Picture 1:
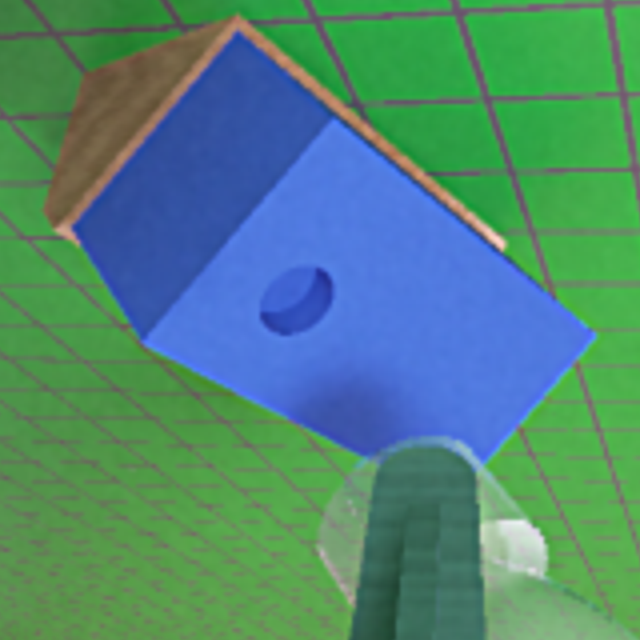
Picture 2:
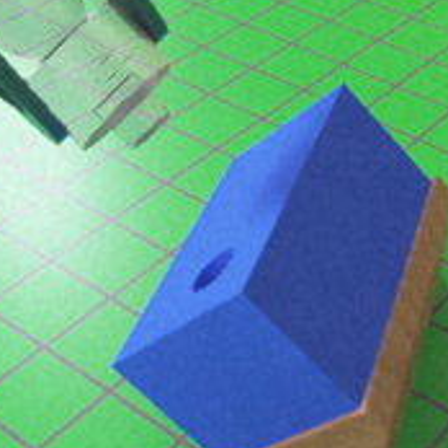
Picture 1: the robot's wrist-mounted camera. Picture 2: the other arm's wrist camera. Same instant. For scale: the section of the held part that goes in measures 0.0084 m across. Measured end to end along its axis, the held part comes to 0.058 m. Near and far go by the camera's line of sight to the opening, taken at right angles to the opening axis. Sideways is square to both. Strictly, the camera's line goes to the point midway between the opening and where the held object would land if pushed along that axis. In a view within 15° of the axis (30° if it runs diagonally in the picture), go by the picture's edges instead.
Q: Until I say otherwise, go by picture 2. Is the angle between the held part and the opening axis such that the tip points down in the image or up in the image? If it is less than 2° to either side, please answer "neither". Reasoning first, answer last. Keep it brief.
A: Tip at (151, 130)
20 mm back along its center line: (56, 32)
If it were straight, that would be at (55, 33)
The difference has a component of 1.2 px up in the image
At about 6.8 px/mm, that's 1.2 / 6.8 = 0.2 mm
Its tail end leans asin(0.2 / 20) = 1° that way, so its tip points down in the image
Answer: neither
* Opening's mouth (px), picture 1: (297, 300)
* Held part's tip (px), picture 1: (377, 478)
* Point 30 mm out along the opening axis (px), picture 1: (425, 454)
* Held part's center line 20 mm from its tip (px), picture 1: (474, 607)
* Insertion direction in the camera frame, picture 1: [-0.53, -0.50, 0.68]
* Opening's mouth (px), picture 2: (213, 269)
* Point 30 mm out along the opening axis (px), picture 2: (76, 136)
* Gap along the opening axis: 22.8 mm
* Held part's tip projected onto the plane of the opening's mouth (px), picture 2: (251, 232)
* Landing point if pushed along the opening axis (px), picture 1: (288, 362)

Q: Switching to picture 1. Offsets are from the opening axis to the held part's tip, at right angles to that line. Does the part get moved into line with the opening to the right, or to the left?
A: right
